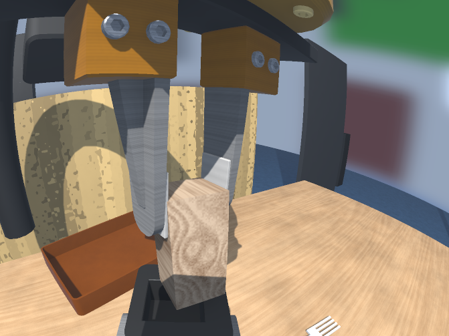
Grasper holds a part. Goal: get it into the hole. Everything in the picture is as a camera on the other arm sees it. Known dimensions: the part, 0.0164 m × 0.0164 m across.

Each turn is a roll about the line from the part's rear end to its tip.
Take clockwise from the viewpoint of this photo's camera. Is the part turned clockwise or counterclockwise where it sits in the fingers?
clockwise
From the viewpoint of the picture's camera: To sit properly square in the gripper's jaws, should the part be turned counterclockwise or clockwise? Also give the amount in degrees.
counterclockwise, 17°
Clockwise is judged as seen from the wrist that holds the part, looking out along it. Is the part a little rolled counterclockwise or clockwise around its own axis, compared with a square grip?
clockwise
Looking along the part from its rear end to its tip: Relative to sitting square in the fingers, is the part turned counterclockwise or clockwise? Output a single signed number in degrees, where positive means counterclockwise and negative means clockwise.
-17
